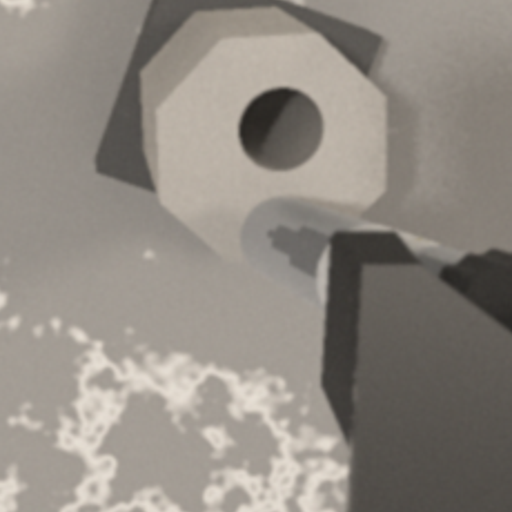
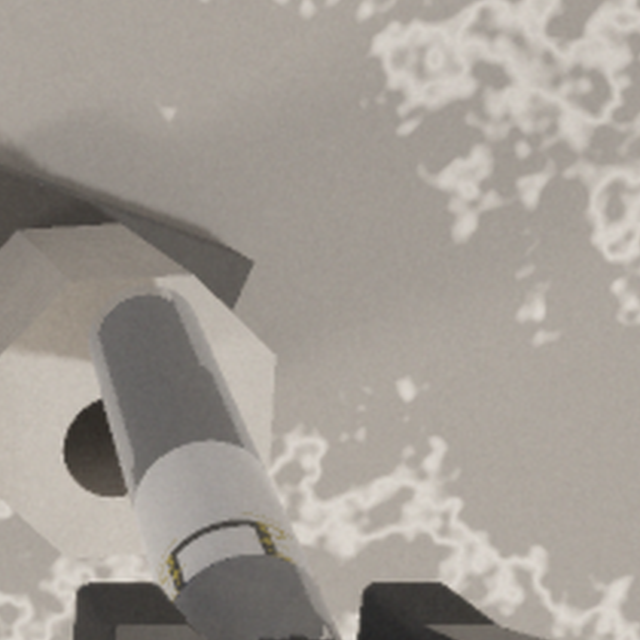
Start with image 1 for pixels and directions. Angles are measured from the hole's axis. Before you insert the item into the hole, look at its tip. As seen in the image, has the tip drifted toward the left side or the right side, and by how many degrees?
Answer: The left side, 4 degrees
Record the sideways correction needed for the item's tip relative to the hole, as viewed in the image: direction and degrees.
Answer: Right, 4°
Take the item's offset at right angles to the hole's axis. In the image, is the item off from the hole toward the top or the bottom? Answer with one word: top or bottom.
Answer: bottom
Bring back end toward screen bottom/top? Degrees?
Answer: Toward screen bottom, 9°
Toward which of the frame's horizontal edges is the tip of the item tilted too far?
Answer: Toward the bottom edge
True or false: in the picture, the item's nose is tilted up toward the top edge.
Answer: False
